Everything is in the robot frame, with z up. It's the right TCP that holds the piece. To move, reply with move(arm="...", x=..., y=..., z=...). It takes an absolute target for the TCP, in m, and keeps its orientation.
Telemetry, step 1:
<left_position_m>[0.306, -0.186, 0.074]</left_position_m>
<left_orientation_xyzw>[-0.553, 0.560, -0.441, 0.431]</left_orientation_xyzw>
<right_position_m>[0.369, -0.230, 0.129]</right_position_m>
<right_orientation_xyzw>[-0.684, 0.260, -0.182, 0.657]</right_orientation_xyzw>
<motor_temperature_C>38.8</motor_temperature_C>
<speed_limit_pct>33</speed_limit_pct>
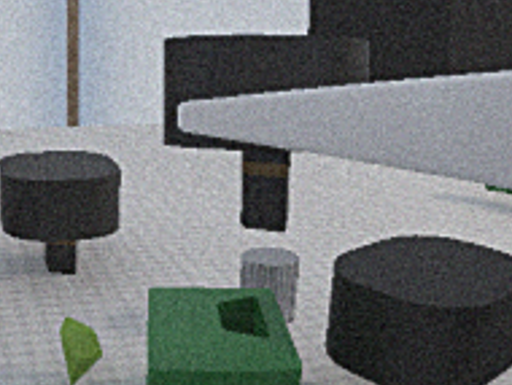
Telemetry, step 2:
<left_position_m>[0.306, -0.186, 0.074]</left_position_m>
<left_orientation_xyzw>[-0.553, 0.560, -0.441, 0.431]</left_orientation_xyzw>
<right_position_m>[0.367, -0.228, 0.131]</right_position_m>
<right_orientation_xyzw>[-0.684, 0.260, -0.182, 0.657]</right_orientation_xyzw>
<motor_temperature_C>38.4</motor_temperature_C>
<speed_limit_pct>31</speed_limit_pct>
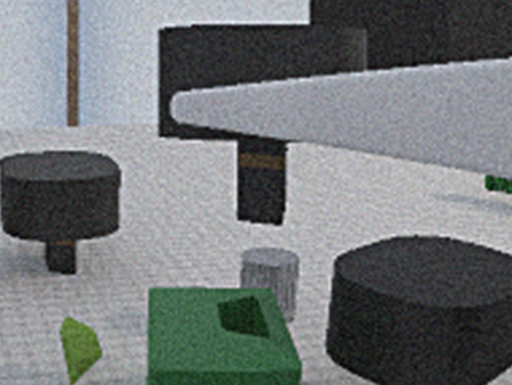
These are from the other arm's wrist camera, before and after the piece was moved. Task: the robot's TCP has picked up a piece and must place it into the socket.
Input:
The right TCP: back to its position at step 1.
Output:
move(arm="right", x=0.369, y=-0.230, z=0.129)

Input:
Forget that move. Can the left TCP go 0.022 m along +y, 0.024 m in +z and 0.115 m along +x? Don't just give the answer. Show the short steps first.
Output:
Now at [0.306, -0.186, 0.074]
Move by [0.115, 0.022, 0.024]
x: 0.306 + 0.115 = 0.421
y: -0.186 + 0.022 = -0.164
z: 0.074 + 0.024 = 0.098
So: move(arm="left", x=0.421, y=-0.164, z=0.098)

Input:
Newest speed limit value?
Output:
31%
